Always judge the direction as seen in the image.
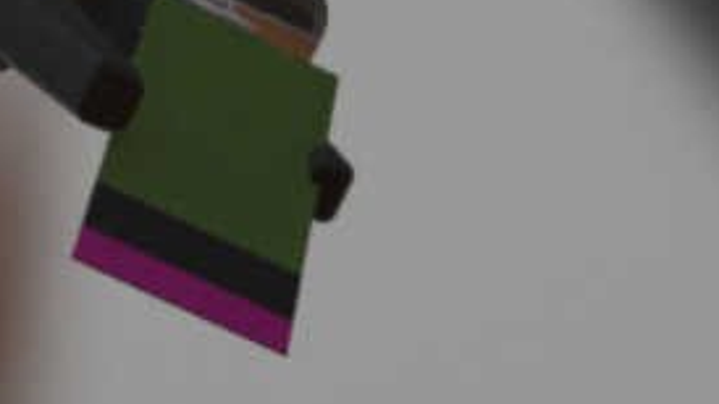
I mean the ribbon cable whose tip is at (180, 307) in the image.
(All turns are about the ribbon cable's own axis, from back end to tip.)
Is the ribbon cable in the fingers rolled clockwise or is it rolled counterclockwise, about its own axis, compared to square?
Counterclockwise
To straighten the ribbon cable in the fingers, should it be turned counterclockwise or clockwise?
Clockwise
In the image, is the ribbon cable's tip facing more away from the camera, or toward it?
Toward
